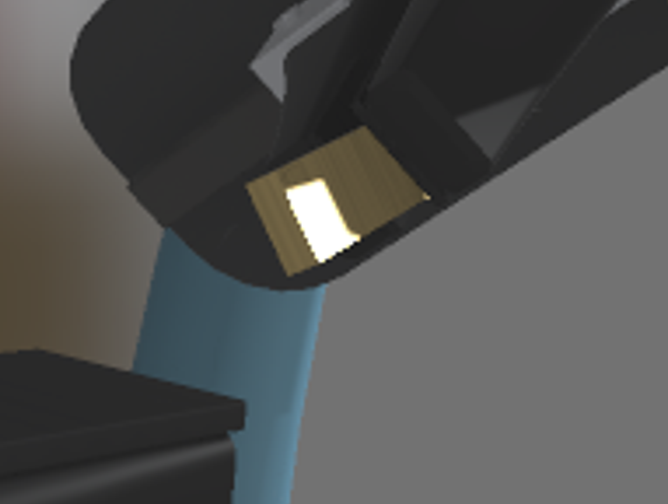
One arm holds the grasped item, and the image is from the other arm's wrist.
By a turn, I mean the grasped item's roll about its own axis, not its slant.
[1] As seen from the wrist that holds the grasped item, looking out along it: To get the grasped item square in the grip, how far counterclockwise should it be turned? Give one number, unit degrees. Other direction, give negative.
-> -9

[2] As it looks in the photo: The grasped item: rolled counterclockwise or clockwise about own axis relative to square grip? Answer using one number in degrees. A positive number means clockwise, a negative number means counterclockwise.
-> 9

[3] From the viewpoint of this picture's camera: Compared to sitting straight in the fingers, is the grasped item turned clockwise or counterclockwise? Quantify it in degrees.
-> Clockwise, 9 degrees

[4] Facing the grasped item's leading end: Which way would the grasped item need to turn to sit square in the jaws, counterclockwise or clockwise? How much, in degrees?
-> Counterclockwise, 9 degrees
